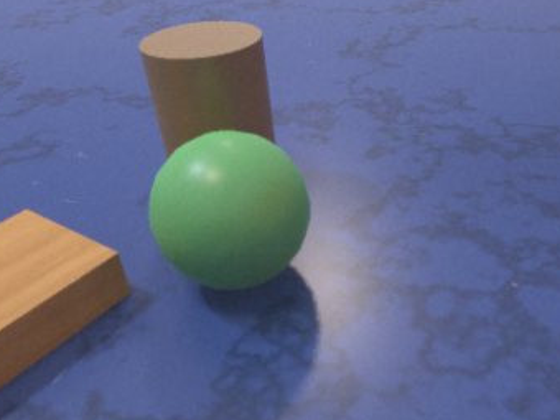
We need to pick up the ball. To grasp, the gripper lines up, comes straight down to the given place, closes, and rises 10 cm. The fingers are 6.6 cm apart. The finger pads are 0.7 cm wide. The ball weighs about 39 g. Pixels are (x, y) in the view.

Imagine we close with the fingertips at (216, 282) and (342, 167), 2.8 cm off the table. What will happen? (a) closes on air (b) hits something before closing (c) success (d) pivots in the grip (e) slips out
e
